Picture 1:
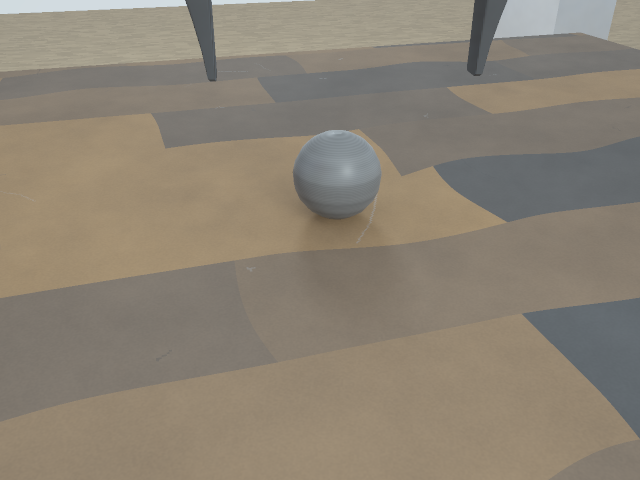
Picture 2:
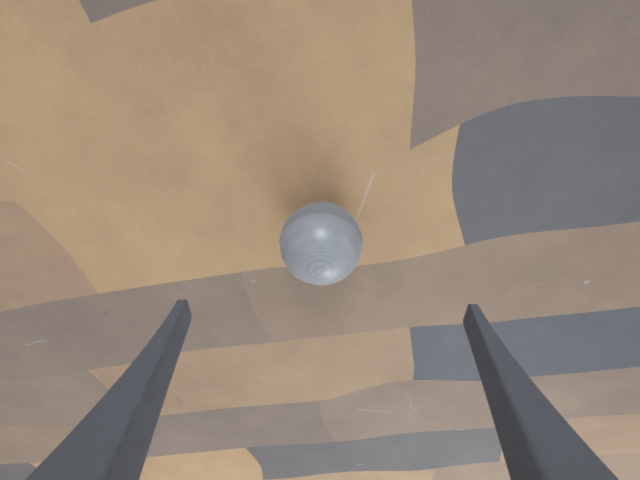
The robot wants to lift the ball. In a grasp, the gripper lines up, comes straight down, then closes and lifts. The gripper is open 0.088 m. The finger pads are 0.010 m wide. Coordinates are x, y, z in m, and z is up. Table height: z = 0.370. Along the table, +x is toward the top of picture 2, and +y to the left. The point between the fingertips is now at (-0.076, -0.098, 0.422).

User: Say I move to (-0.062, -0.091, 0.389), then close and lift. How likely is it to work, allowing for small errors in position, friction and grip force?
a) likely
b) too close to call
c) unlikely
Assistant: c
